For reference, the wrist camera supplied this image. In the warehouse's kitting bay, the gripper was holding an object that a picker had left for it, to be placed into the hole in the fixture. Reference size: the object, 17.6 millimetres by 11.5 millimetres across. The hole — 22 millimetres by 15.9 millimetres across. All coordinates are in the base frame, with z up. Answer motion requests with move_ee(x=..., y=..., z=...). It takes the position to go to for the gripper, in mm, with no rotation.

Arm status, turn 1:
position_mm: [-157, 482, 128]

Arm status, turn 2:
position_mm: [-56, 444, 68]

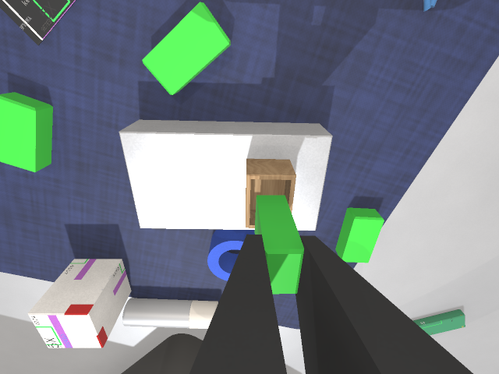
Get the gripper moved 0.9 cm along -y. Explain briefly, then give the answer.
Now at [-56, 444, 68]
Move by [0, -9, 0]
x: -56 + 0 = -56
y: 444 - 9 = 435
z: 68 + 0 = 68
Answer: move_ee(x=-56, y=435, z=68)
